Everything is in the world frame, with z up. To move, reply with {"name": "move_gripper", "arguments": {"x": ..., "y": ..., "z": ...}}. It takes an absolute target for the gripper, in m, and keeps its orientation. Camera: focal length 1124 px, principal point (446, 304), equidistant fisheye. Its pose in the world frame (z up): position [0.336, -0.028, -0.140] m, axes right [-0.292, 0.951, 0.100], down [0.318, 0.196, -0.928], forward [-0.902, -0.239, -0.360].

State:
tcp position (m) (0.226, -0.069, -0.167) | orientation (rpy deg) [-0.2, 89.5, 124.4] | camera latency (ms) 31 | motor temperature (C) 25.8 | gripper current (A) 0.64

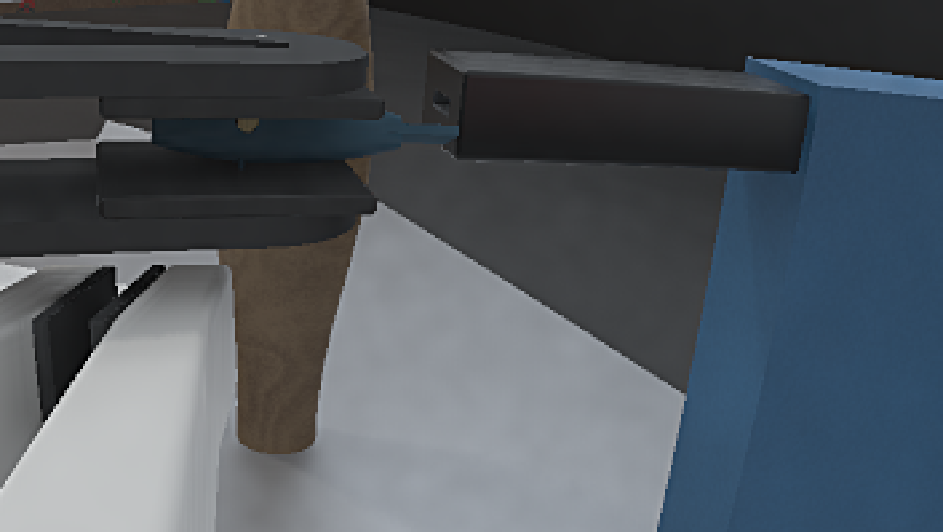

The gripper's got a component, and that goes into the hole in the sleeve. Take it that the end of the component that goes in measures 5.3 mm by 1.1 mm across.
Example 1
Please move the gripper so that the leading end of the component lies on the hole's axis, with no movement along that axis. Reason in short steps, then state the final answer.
Now at (0.226, -0.069, -0.167)
Move by (-0.005, -0.003, 0.002)
x: 0.226 - 0.005 = 0.221
y: -0.069 - 0.003 = -0.072
z: -0.167 + 0.002 = -0.165
So: {"name": "move_gripper", "arguments": {"x": 0.221, "y": -0.072, "z": -0.165}}
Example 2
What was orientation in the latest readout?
[-0.2, 89.5, 124.4]
